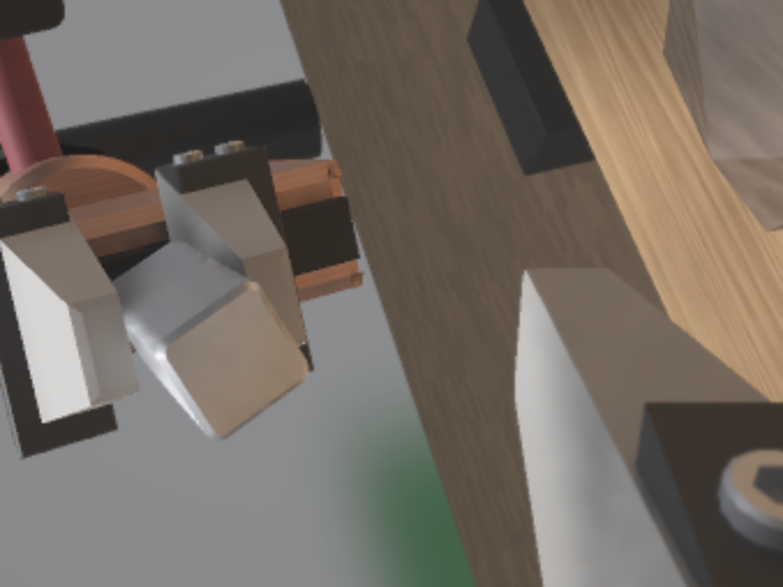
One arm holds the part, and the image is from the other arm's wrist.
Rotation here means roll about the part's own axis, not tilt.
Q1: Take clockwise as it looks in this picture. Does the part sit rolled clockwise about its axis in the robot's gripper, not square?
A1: No

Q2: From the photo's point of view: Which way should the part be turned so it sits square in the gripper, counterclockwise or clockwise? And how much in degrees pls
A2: Clockwise, 20 degrees

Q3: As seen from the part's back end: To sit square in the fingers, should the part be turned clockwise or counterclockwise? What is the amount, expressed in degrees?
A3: Counterclockwise, 20 degrees
